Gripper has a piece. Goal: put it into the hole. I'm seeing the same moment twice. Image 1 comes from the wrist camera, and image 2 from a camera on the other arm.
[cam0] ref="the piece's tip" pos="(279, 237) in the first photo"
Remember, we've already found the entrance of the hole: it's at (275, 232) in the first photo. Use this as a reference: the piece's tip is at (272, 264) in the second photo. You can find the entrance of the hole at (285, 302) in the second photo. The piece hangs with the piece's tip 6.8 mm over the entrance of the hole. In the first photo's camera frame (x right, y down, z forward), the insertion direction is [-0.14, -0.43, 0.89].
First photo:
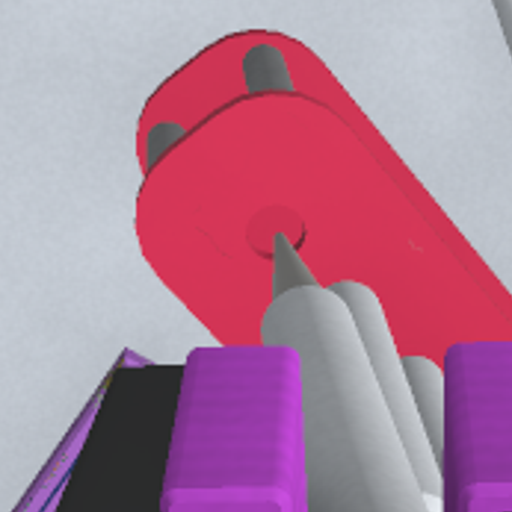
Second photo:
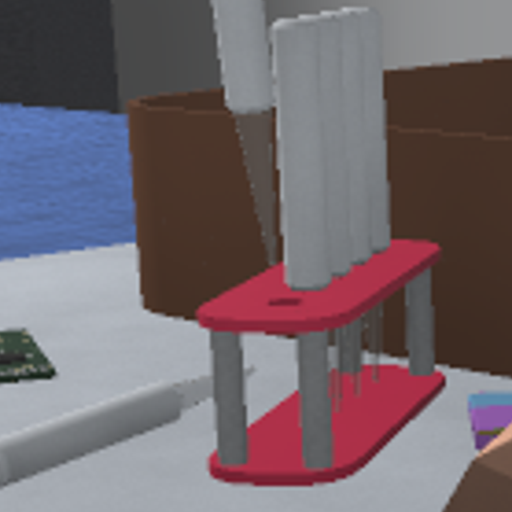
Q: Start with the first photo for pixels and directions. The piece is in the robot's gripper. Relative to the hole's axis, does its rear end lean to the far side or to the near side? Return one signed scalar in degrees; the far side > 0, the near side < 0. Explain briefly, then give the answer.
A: If it were straight, the piece would be seen about 22° from end-on
It's seen about 18° from end-on
Its rear end leans 22 - 18 = 4° to the near side, so its leading end points to the far side
Answer: -4
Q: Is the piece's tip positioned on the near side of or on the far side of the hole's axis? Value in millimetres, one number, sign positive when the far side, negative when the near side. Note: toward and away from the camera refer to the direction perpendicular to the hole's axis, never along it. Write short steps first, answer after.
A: The first photo: leading end at (279, 237), hole at (275, 232)
The second photo: leading end at (272, 264), hole at (285, 302)
Let g be the gap along the axis, d the offset away from the first photo's camera, and s the offset to the right in the first photo
s ≈ 0.2 mm
In the first photo it looks 0.6 mm out along the axis: 0.37 g + 0.93 d = 0.6
In the second photo it looks 6.4 mm out along the axis: 0.98 g + 0.14 d + 0.15 s = 6.4
Solving: g = 6.8 mm, d = -2.1 mm
Answer: -2.1
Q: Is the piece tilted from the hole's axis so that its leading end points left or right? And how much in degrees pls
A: 1° left
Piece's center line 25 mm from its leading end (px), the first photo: (305, 323)
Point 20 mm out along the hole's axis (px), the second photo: (278, 182)
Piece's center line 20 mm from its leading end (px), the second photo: (256, 144)
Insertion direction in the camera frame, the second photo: [0.01, 0.97, 0.24]
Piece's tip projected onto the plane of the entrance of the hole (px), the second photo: (275, 304)
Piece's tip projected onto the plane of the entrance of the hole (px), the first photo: (274, 214)
